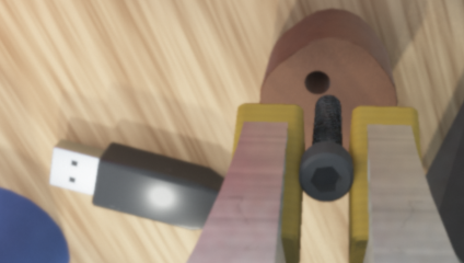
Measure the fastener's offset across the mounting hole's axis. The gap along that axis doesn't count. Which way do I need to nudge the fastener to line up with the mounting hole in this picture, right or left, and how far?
Left, 2 mm

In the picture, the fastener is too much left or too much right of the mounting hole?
Too much right

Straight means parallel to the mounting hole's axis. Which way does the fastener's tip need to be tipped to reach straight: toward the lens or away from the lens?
Toward the lens, by 6.0°.

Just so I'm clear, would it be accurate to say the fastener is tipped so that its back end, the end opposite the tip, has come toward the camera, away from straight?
Yes

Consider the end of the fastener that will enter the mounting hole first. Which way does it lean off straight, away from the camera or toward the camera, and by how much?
Away from the camera, 6.0°

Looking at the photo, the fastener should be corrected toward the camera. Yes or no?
No
